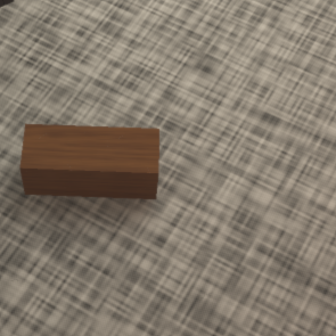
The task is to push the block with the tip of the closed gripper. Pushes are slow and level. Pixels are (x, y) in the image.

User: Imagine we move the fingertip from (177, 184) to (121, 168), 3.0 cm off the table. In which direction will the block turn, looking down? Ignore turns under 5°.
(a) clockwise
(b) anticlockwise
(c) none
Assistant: c
